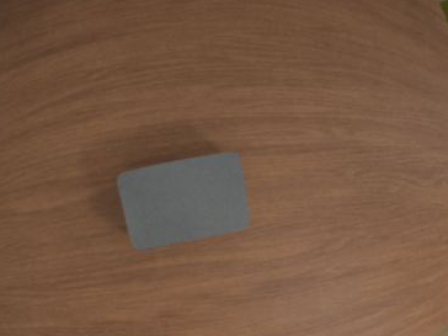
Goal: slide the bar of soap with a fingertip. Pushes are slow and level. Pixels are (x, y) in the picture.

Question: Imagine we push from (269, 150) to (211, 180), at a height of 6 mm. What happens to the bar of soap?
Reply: It slides along with almost no turn.
